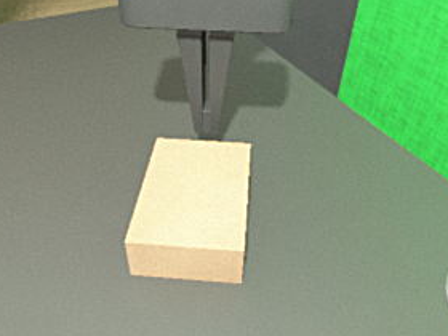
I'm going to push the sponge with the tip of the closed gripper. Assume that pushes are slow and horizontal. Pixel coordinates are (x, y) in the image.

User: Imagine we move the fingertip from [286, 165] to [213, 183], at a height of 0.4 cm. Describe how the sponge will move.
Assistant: It slides, and turns counterclockwise by about 25° (seen from above).
